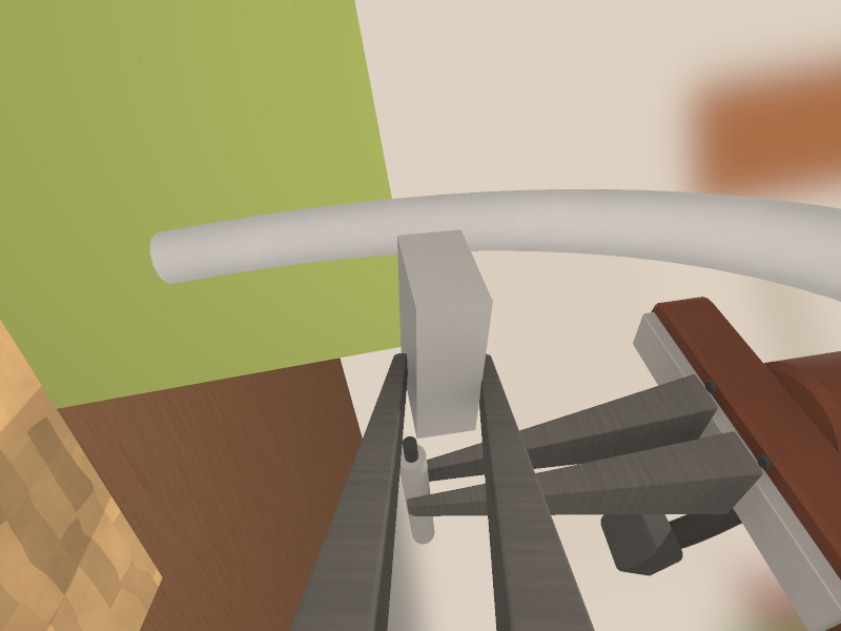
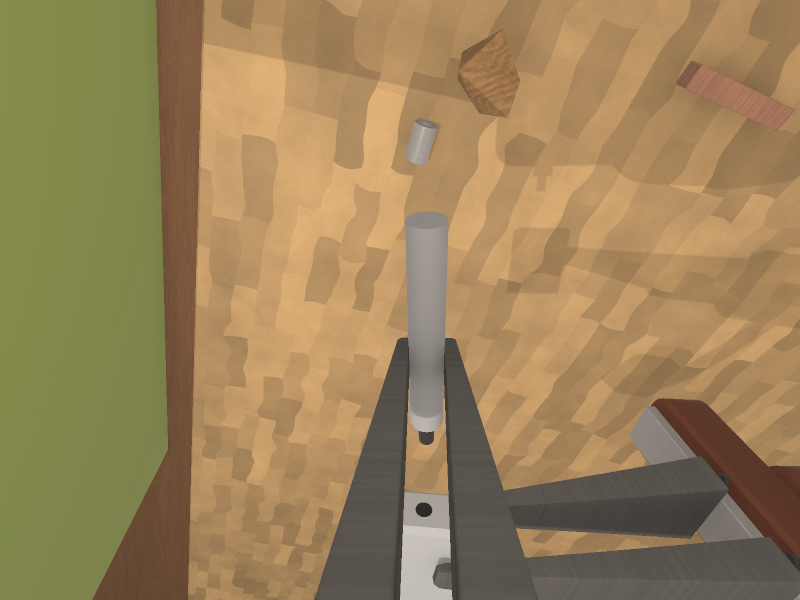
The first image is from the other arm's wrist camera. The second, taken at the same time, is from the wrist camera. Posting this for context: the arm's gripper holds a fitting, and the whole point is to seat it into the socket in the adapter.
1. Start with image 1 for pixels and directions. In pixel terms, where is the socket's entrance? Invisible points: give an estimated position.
(434, 393)
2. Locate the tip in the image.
(409, 442)
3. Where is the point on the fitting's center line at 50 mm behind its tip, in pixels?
(419, 506)
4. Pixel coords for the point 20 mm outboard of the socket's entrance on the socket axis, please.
(433, 432)
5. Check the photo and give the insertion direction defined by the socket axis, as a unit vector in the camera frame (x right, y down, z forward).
[0.00, -0.74, -0.68]
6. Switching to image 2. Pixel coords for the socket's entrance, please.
(423, 509)
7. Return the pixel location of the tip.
(426, 439)
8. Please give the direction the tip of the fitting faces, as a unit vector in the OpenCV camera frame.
[0.03, 0.83, 0.55]
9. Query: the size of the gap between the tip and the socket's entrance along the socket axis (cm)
2.44 cm
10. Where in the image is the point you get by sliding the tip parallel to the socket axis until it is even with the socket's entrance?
(423, 489)
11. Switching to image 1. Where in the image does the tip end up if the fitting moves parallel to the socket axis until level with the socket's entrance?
(408, 396)
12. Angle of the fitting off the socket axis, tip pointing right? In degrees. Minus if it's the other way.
-4
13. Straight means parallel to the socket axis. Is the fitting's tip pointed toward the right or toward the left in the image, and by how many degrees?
Toward the left, 4°
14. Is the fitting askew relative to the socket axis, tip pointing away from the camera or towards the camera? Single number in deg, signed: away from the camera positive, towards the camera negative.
-3
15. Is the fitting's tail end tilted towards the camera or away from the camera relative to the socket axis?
away
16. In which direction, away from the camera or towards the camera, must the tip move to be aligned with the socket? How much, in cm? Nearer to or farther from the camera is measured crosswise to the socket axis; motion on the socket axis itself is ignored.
away, 0.11 cm
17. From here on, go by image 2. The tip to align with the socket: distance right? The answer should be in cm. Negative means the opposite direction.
0.04
